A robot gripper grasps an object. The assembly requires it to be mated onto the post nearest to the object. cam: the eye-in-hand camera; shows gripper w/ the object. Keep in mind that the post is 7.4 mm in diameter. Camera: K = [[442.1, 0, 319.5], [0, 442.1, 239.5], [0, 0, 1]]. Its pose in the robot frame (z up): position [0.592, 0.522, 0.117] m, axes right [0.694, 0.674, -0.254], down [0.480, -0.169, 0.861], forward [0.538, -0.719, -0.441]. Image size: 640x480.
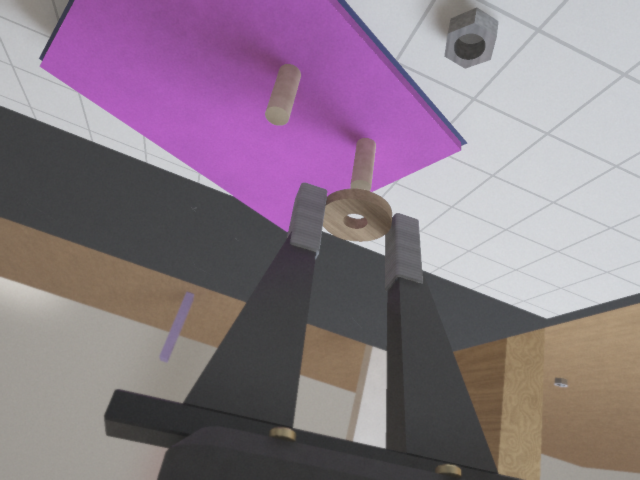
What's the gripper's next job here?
It's lined up and straight, so slide it straight on.
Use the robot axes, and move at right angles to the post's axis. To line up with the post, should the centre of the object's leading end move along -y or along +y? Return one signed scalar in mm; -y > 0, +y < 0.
0
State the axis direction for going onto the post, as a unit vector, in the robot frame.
[0.00, -0.15, -0.99]
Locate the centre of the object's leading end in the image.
[356, 211]
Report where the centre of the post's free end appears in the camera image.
[360, 187]
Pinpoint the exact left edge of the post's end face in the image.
[350, 185]
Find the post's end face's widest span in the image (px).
21
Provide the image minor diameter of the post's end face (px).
14
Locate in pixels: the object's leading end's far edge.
[353, 231]
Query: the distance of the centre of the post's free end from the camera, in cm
15.8 cm
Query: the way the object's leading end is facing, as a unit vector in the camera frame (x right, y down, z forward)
[0.15, -0.83, 0.54]
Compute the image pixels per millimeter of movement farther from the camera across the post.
1.9
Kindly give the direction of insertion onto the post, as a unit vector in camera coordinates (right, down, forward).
[0.15, -0.83, 0.54]
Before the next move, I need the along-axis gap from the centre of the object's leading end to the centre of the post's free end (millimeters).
11
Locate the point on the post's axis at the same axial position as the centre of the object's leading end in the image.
[357, 211]
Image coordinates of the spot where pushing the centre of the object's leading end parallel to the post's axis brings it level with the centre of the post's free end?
[359, 186]
